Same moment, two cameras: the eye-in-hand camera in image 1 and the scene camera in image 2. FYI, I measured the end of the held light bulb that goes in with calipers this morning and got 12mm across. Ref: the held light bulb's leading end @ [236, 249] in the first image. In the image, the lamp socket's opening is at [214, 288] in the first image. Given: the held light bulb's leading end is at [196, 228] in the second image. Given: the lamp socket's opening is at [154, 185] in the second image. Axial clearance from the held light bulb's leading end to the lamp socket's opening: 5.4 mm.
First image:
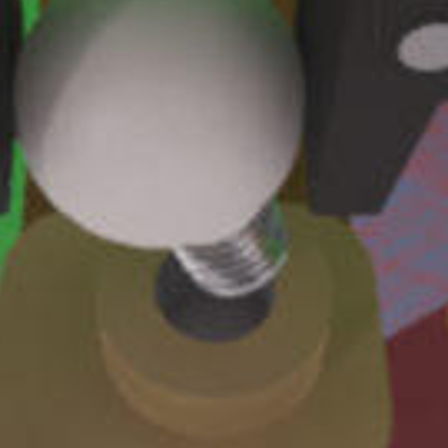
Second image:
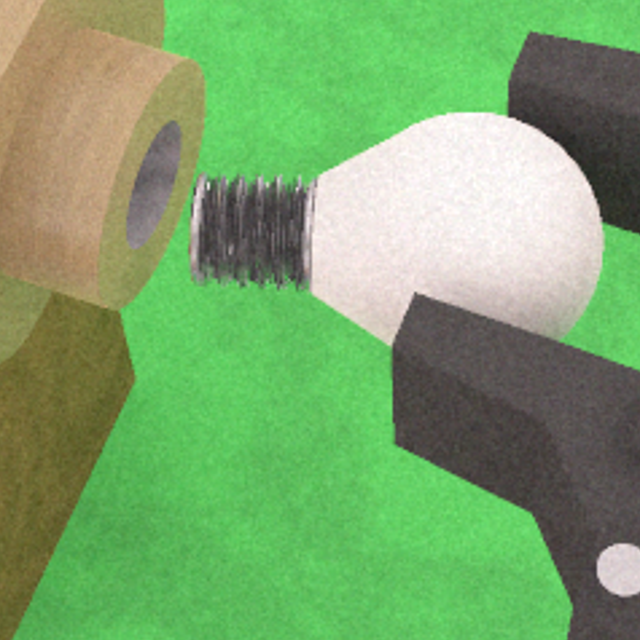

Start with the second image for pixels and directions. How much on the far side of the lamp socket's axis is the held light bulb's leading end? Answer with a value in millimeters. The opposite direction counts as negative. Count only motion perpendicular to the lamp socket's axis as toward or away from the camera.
0
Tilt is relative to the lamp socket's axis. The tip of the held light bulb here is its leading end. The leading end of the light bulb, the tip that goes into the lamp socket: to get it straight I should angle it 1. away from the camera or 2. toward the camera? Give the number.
1
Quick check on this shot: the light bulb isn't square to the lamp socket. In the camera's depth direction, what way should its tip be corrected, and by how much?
Away from the camera, 7°
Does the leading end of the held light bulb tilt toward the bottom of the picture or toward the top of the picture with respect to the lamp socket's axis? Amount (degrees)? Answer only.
15° down
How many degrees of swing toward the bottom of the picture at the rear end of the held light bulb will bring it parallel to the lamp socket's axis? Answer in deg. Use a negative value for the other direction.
15
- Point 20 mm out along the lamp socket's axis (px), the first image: [217, 186]
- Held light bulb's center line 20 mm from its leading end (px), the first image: [182, 146]
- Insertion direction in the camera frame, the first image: [0.02, 0.56, 0.83]
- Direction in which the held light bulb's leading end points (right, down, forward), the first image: [0.31, 0.53, 0.79]
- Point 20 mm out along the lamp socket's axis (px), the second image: [341, 244]
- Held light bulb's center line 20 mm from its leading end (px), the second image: [397, 239]
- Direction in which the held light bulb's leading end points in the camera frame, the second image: [-1.00, -0.05, 0.05]
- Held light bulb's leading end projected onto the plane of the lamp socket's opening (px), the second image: [146, 212]
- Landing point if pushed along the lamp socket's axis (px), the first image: [235, 274]
